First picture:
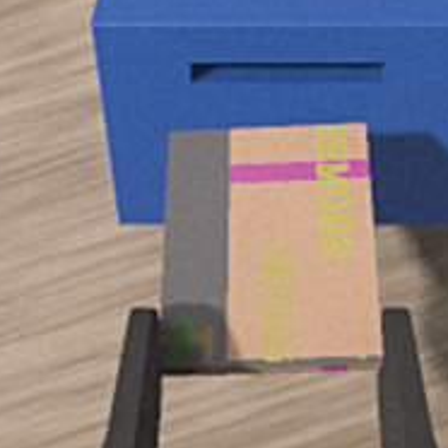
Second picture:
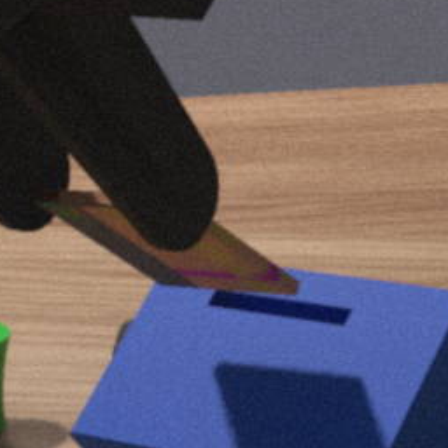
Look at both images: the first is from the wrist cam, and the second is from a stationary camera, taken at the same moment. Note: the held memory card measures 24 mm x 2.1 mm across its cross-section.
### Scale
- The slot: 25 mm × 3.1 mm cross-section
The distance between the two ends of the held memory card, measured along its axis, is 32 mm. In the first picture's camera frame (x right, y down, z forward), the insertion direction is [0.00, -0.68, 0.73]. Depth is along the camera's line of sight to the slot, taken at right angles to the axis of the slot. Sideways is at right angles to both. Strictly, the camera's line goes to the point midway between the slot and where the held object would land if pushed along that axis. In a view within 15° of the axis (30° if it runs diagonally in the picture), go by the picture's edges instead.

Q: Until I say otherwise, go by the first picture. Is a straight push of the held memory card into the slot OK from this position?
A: Not yet. Tilt the held memory card's rear end 15.3° to the near side, pivoting on its leading end. Turn it 3.5° clockwise, as seen from its rear end. Move the held memory card 2.6 mm right and 2.7 mm to the near side. Then slide it straight in.
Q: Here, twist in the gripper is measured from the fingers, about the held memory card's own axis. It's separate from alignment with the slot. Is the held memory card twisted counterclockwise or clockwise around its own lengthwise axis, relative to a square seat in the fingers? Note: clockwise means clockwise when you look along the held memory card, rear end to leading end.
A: Counterclockwise
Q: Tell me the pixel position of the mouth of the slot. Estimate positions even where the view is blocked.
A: [287, 73]
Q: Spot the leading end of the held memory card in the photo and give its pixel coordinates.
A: [267, 132]
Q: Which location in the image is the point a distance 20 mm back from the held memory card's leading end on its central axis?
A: [269, 272]
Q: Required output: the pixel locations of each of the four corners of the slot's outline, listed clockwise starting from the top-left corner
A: [189, 62], [385, 62], [383, 83], [190, 83]
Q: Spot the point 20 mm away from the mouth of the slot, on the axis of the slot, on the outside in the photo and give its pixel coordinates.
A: [289, 171]
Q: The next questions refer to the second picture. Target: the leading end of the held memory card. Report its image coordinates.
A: [230, 284]
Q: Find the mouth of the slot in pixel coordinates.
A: [278, 307]
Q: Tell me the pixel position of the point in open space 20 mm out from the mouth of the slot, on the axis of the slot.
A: [218, 223]
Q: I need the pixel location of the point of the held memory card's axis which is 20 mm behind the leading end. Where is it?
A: [153, 231]
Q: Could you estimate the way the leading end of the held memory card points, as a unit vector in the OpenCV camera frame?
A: [0.53, 0.40, 0.75]
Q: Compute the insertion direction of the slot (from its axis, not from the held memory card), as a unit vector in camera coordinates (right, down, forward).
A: [0.44, 0.63, 0.64]
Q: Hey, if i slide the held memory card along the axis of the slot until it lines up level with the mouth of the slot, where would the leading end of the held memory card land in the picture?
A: [256, 320]
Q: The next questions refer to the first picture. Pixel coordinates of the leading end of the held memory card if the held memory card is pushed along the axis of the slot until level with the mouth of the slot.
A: [267, 90]
